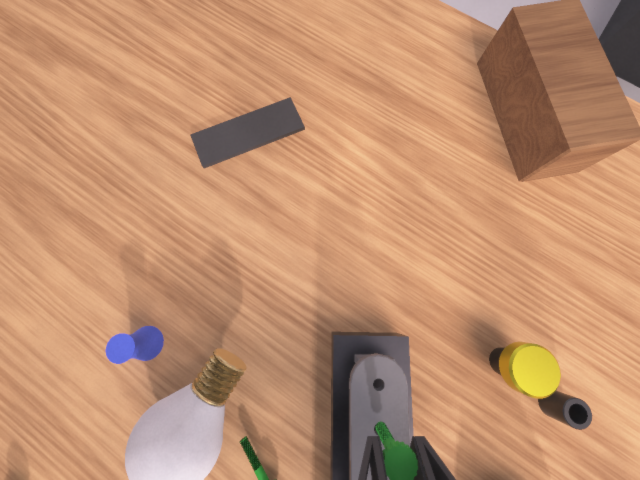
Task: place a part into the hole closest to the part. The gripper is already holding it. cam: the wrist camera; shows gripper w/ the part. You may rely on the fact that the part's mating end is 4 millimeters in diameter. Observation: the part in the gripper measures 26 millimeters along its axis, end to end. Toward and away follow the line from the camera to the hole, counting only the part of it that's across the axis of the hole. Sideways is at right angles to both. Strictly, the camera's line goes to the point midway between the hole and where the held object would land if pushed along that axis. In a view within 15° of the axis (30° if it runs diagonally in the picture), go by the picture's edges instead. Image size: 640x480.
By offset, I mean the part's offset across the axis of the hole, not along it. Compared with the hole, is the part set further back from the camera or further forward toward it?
Further forward
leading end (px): [380, 427]
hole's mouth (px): [380, 429]
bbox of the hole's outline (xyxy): [374, 422, 386, 436]
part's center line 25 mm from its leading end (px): [400, 463]
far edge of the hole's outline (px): [383, 435]
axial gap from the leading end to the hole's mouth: 3 mm
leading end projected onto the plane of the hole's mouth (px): [379, 424]
